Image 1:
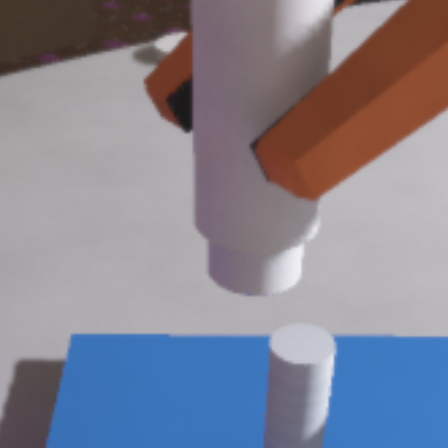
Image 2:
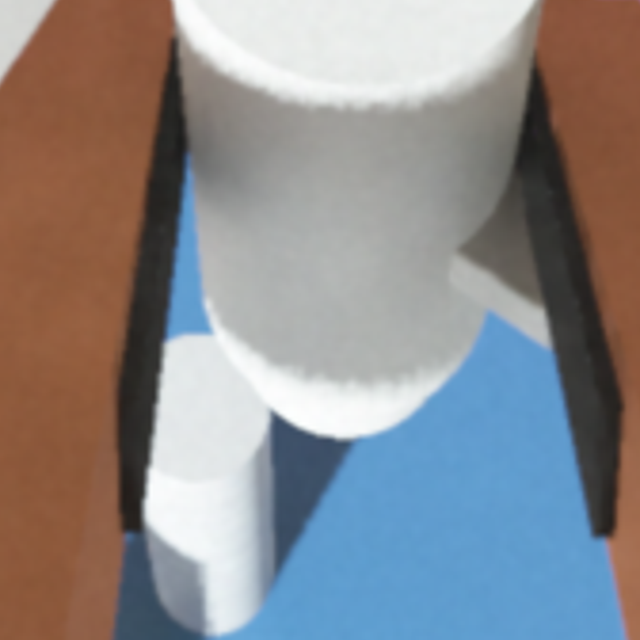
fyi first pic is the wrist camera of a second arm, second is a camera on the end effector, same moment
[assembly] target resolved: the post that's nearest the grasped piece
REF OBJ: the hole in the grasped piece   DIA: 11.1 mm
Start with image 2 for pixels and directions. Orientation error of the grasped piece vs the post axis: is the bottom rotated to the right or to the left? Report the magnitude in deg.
0 deg
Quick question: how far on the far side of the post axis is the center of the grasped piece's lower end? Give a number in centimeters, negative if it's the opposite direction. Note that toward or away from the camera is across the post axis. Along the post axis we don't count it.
0.16
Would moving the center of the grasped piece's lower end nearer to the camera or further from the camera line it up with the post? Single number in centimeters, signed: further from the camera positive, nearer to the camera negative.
-0.16
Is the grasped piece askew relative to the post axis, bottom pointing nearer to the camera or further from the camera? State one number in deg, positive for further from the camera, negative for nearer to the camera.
1
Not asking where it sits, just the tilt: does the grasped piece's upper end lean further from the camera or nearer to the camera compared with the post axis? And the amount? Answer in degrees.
1 deg nearer
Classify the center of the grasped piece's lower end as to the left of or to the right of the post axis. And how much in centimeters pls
1.03 cm right
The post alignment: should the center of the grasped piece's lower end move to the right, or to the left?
left
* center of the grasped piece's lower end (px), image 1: [254, 270]
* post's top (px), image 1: [302, 343]
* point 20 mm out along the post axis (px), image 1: [312, 231]
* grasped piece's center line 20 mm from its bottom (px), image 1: [258, 153]
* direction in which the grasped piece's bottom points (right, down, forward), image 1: [0.04, 0.81, 0.59]
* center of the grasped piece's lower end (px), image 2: [343, 325]
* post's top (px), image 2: [197, 406]
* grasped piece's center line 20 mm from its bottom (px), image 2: [348, 183]
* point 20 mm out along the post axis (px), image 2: [184, 278]
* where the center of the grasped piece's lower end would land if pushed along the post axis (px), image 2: [341, 377]
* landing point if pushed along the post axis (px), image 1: [252, 315]
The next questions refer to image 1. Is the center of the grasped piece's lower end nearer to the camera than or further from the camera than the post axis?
further
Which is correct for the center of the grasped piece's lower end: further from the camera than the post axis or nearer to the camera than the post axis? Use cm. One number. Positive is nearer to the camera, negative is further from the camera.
-0.64
